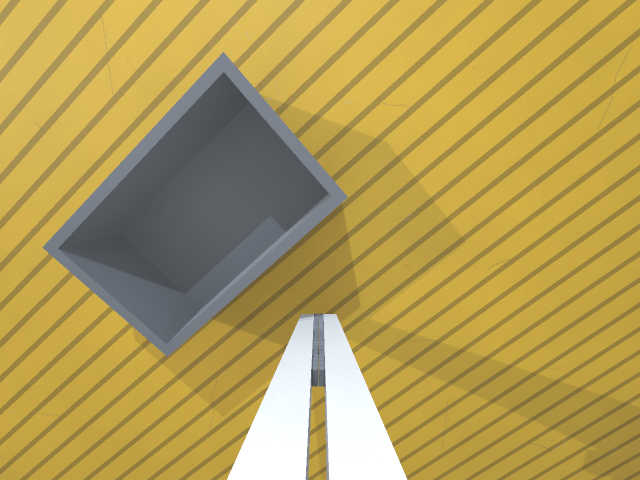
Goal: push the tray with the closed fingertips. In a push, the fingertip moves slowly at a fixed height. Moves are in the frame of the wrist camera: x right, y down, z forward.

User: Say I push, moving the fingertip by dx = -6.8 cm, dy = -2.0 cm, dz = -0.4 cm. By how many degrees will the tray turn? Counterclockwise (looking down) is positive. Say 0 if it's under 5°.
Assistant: -29

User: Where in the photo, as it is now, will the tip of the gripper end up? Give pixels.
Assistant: (176, 281)

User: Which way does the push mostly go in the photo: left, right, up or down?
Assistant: left
